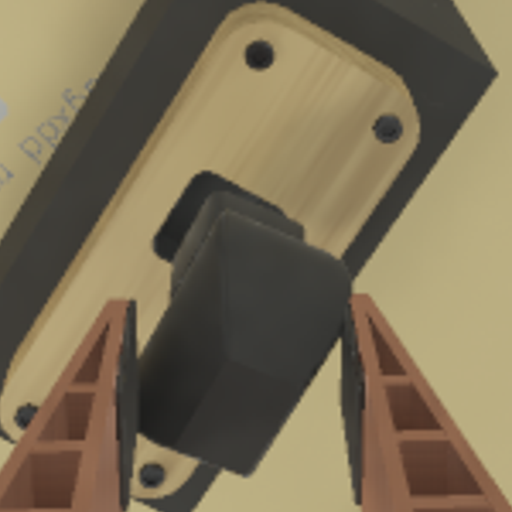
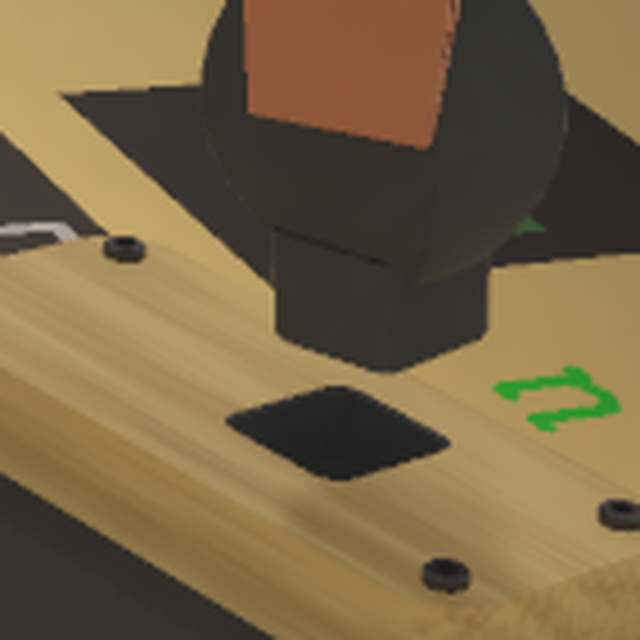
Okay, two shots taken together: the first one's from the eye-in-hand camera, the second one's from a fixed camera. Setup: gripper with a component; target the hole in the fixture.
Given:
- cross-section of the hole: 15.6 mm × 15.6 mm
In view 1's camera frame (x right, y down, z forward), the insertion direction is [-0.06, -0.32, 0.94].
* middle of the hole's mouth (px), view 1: (219, 233)
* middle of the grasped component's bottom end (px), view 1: (238, 245)
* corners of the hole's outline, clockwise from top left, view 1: (200, 168), (290, 216), (237, 295), (148, 249)
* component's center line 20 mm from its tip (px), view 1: (237, 331)
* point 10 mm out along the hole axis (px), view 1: (218, 264)
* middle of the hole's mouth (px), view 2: (338, 432)
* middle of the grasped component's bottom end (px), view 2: (381, 336)
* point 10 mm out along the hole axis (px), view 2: (348, 333)
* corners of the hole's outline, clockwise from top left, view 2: (219, 419), (343, 383), (456, 444), (333, 483)
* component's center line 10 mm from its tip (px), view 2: (382, 231)
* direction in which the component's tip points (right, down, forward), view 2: [-0.03, 0.91, 0.42]
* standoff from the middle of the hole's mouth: 11.7 mm
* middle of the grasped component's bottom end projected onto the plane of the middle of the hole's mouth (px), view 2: (369, 452)
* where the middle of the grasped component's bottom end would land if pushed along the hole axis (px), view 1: (238, 209)

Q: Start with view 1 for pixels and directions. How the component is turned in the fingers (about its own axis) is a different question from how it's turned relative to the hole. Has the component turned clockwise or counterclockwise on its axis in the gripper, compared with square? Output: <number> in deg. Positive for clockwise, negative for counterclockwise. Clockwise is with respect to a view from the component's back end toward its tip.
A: 27

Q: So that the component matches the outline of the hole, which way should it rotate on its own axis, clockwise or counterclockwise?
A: clockwise

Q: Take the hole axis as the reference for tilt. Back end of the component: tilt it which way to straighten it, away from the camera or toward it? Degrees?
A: Toward the camera, 6°

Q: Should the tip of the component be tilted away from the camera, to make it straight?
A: Yes

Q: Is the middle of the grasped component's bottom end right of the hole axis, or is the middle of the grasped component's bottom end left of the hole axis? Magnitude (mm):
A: 2.8 mm right

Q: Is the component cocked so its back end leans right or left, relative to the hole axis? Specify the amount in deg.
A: 1° left

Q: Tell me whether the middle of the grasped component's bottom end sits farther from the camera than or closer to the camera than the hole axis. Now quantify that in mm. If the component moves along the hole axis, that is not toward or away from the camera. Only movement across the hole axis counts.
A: 3.9 mm closer

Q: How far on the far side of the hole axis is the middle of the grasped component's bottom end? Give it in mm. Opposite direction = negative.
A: -3.9
